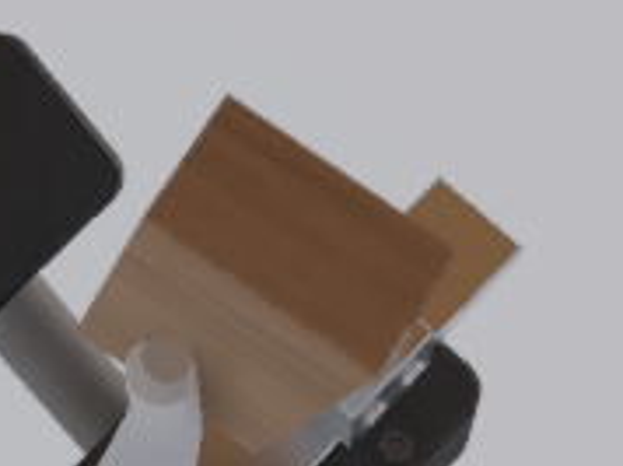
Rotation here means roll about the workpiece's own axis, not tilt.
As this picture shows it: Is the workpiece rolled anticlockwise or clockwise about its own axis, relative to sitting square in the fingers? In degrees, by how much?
Anticlockwise, 10 degrees

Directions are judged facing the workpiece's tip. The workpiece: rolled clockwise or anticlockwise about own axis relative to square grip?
Anticlockwise
